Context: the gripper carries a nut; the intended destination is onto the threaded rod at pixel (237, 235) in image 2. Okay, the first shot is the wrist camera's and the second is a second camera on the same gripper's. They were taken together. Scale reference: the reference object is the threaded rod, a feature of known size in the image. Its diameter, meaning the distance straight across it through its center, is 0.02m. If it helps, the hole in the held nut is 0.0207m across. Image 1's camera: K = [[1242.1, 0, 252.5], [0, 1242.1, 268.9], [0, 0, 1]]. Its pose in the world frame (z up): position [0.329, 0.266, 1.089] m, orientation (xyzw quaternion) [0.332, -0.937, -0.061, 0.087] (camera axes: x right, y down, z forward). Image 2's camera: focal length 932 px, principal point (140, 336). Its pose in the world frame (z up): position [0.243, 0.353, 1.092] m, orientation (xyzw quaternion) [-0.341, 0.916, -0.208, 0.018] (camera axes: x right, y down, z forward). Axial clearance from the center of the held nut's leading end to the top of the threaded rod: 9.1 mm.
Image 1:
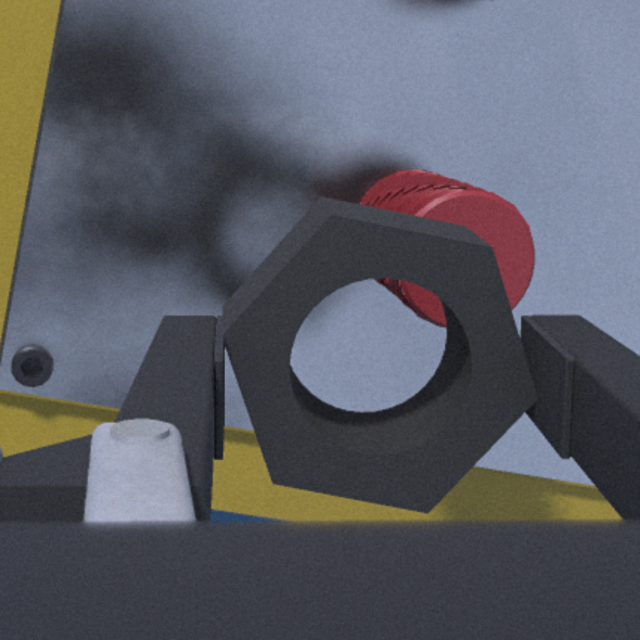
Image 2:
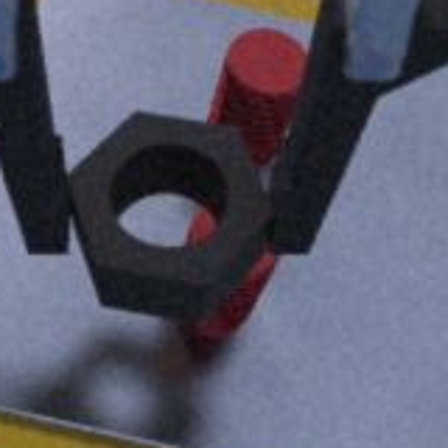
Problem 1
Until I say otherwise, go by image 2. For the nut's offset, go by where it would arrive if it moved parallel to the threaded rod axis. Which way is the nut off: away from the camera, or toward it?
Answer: toward

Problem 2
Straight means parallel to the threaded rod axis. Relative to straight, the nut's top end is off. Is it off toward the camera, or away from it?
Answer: toward

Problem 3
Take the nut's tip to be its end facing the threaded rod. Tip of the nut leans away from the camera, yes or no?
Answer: Yes
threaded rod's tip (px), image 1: (467, 262)
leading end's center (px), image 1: (365, 333)
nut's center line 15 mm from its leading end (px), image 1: (378, 363)
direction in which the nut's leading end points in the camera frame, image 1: [-0.01, -0.18, 0.98]
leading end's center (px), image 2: (166, 241)
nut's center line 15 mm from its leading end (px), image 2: (168, 199)
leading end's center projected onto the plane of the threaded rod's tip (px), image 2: (160, 263)
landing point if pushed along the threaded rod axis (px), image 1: (351, 318)

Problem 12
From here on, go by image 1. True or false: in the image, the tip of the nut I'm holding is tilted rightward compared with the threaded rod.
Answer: True

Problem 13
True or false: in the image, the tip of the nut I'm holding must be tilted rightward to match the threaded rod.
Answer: False
